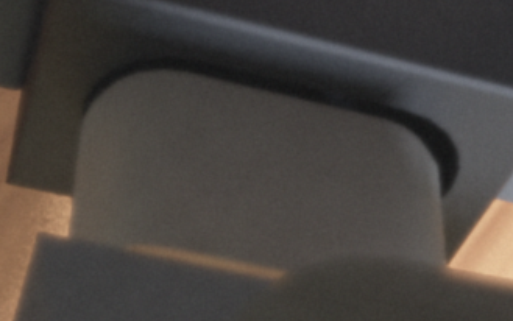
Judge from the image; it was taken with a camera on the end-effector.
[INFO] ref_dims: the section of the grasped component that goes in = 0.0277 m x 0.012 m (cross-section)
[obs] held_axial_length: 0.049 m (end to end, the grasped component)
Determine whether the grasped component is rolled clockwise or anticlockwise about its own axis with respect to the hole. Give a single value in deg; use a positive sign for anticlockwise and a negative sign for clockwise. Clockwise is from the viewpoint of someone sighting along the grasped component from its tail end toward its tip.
0
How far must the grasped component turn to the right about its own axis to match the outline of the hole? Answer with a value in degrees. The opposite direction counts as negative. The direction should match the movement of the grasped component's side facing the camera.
0
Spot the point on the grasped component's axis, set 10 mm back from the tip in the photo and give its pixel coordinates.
[261, 249]
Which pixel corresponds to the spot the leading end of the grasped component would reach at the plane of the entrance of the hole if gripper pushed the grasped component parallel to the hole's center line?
[263, 145]
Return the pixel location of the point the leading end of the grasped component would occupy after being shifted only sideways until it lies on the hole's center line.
[273, 149]
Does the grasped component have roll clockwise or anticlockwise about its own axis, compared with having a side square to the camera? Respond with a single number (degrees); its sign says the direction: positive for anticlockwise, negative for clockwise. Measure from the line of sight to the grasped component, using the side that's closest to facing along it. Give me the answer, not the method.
-17
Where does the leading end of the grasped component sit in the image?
[263, 147]
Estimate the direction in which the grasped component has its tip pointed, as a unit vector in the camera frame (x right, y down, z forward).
[0.01, -0.80, 0.59]
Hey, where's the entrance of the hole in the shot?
[273, 147]
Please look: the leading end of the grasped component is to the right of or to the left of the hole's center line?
left
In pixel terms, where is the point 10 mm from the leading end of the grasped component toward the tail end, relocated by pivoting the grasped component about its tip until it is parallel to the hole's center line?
[261, 249]
